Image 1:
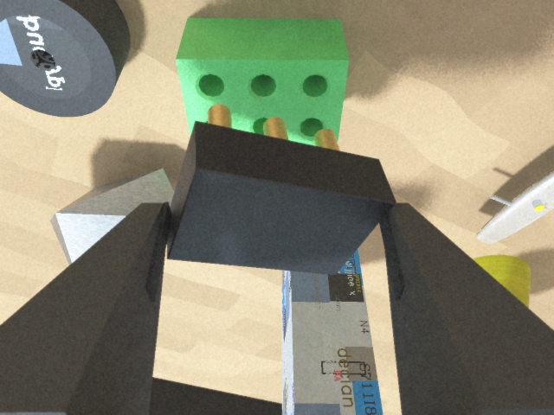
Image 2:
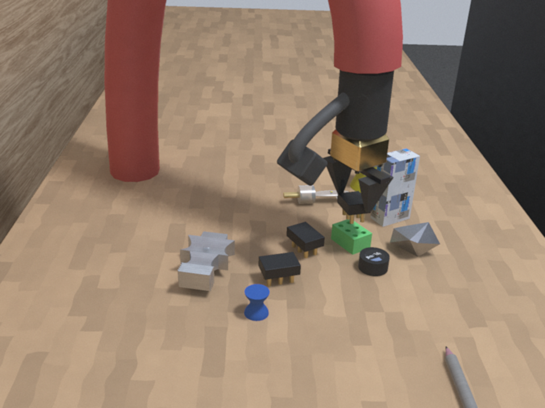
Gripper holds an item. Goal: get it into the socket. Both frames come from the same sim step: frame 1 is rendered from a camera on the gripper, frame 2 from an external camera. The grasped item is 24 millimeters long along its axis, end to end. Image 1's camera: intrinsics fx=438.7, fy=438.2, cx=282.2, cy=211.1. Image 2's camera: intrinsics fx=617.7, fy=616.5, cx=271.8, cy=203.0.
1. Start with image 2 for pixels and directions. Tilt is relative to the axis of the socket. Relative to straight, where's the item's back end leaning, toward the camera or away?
It's leaning away from the camera.
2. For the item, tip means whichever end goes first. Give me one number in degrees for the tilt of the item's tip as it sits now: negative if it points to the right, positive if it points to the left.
-4°
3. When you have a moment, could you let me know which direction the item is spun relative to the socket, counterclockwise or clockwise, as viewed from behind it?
Clockwise
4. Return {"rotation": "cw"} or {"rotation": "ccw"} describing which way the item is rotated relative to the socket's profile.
{"rotation": "cw"}
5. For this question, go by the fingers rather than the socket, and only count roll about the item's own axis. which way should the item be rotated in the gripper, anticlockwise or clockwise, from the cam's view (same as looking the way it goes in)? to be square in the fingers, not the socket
anticlockwise
